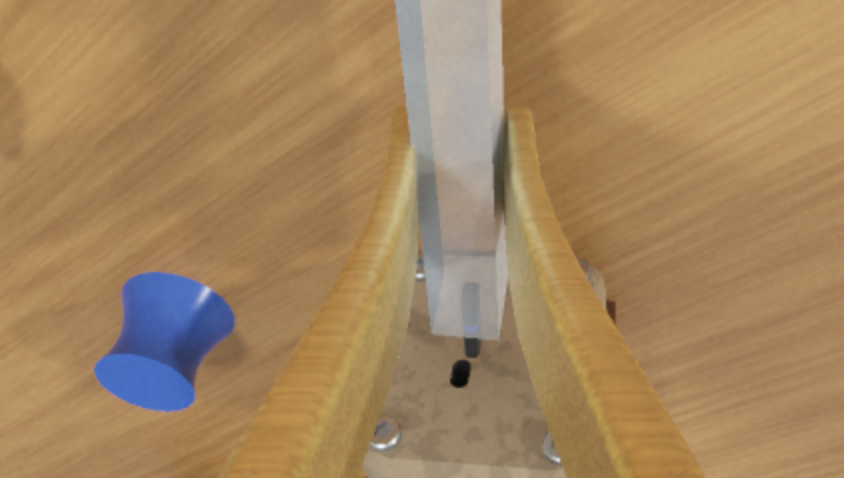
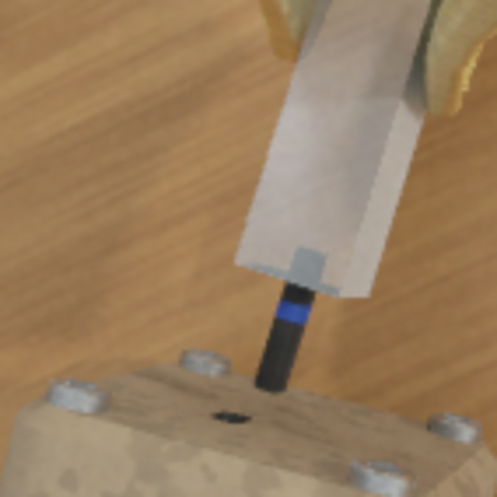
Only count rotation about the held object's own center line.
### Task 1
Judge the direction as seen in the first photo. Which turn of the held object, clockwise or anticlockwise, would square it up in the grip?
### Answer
Anticlockwise
